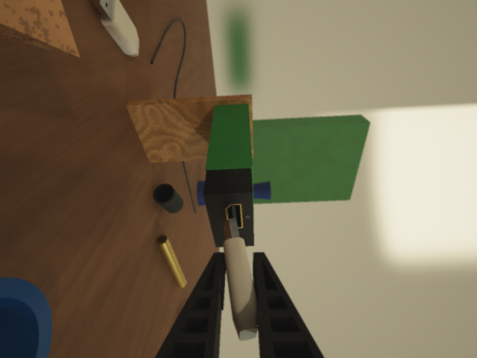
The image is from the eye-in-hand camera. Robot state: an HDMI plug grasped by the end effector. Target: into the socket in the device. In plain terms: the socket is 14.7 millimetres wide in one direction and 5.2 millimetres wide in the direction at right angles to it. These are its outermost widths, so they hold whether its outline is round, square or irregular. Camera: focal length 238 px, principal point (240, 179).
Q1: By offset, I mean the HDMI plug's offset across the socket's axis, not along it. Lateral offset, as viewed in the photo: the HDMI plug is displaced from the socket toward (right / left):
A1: Left

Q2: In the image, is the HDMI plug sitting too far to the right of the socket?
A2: No

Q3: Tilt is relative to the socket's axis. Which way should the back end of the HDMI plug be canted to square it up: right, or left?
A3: It should be canted left.

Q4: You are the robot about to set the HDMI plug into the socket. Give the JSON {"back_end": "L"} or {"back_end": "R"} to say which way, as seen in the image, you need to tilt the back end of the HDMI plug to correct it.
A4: {"back_end": "L"}

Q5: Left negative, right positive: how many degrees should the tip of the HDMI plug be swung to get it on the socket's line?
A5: 9.6°
